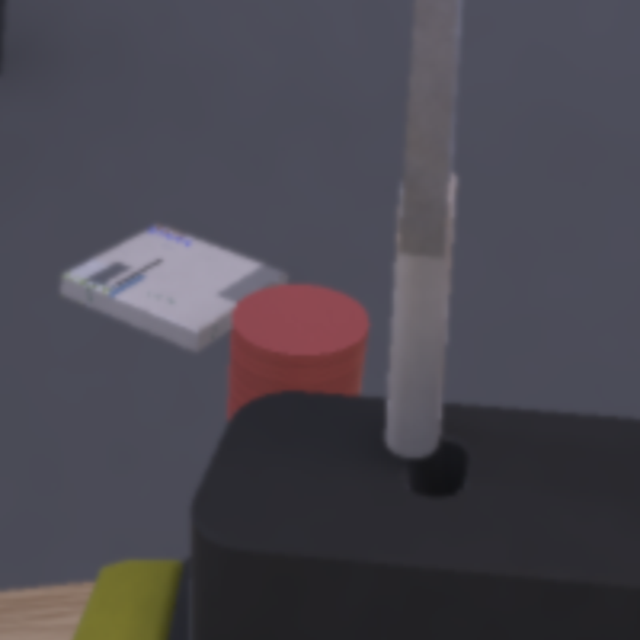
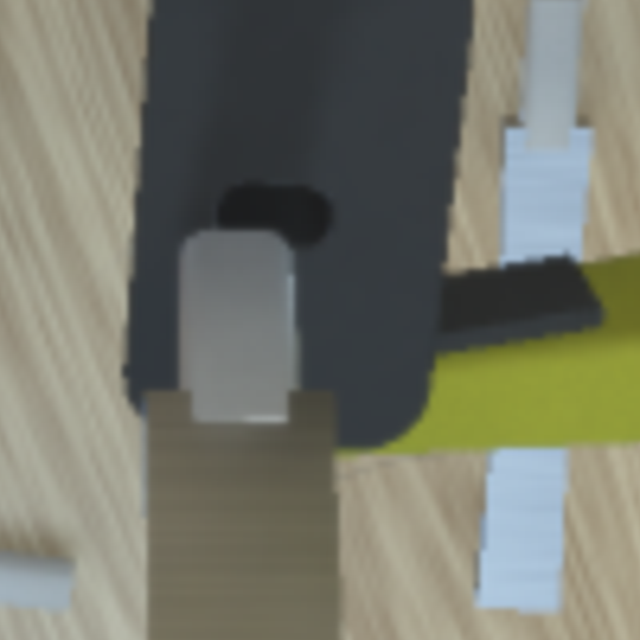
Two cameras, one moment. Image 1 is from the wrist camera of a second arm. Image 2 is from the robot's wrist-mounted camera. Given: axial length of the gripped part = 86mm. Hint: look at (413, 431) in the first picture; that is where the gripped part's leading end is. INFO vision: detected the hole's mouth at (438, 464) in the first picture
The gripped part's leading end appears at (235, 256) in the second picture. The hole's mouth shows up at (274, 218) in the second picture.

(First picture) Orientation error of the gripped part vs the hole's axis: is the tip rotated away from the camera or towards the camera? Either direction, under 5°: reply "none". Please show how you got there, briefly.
Tip at (413, 431)
30 mm back along its center line: (435, 65)
If it were straight, that would be at (421, 61)
The difference has a component of 3.1 px towards the camera
At about 4.28 px/mm, that's 3.1 / 4.28 = 0.7 mm
Its back end leans asin(0.7 / 30) = 1° that way, so its tip points away from the camera
So: none

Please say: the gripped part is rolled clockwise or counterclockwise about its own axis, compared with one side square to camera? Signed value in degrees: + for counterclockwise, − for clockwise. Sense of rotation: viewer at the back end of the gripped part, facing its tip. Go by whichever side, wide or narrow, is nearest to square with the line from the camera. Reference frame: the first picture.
-2

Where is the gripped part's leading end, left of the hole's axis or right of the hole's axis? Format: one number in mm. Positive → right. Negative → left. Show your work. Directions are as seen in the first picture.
Tip at (413, 431), hole at (438, 464)
Gap along the axis ≈ 1.1 mm
Pushed straight in, it lands at (413, 444)
Its miss has a component of 25.4 px left
Scale that way ≈ 12.88 px/mm
Offset = 25.4 / 12.88 = 2.0 mm
So: -2.0

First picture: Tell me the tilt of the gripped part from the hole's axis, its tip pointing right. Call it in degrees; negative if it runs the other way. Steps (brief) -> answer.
Tip at (413, 431)
30 mm back along its center line: (435, 65)
If it were straight, that would be at (421, 61)
The difference has a component of 14.0 px right
At about 13.23 px/mm, that's 14.0 / 13.23 = 1.1 mm
Its back end leans asin(1.1 / 30) = 2° that way, so its tip points left
So: -2

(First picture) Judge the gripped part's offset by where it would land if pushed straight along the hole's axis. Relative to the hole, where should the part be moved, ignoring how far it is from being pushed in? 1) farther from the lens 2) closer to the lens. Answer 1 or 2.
2
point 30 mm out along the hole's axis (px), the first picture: (447, 87)
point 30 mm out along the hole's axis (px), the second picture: (275, 523)
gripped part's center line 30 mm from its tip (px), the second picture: (242, 552)
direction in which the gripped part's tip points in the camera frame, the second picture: [-0.04, -0.31, 0.95]
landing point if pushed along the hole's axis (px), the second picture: (236, 246)
